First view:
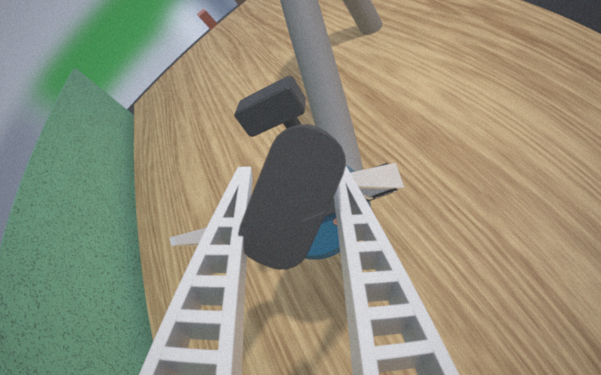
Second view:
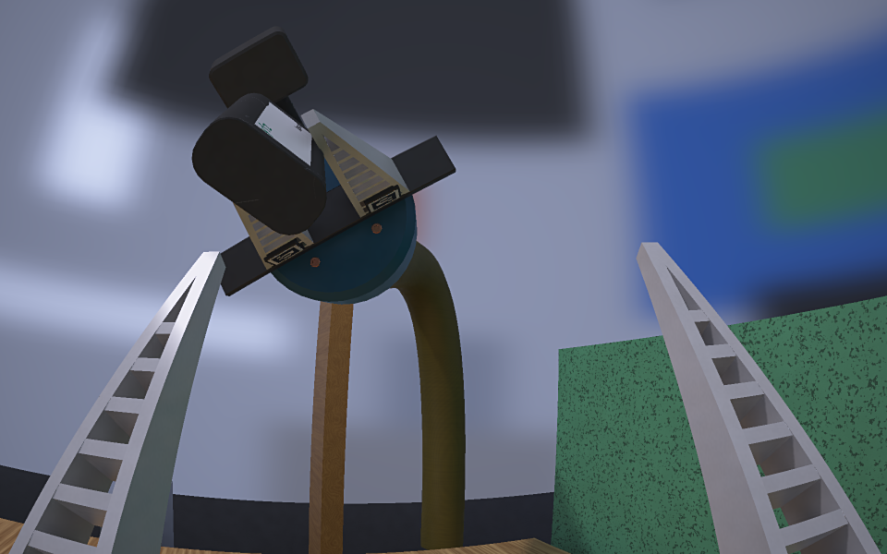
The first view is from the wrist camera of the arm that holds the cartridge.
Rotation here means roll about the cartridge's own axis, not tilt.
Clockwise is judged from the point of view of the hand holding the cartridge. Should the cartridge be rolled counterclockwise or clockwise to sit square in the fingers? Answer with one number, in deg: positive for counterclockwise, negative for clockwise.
24
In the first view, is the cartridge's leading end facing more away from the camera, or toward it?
away
